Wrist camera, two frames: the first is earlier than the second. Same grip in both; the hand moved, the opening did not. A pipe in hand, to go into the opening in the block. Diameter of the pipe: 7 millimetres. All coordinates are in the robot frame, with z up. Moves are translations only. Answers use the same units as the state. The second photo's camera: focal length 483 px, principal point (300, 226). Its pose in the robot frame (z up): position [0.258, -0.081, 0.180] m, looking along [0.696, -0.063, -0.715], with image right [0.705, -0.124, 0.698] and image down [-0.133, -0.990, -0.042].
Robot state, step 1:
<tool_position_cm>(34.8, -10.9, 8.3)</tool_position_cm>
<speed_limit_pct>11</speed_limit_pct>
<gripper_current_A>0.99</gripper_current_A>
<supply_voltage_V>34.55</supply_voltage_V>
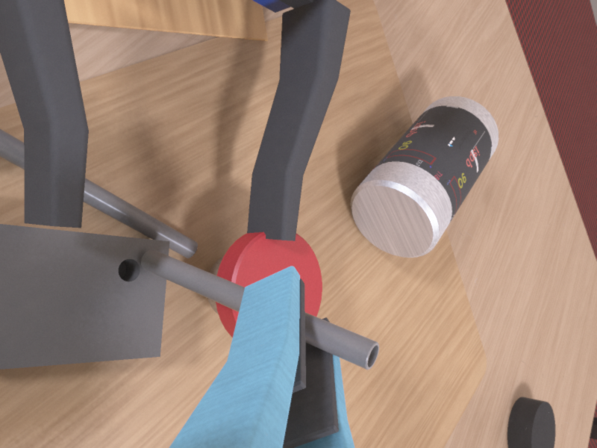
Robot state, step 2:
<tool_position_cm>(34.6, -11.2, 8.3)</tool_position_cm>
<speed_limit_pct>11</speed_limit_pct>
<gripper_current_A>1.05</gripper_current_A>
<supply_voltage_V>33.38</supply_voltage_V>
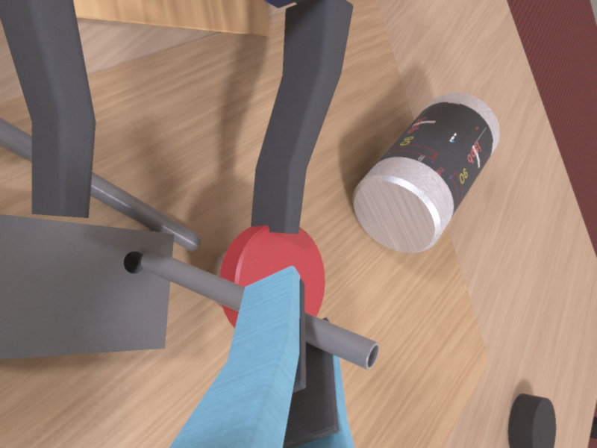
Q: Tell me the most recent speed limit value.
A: 11%
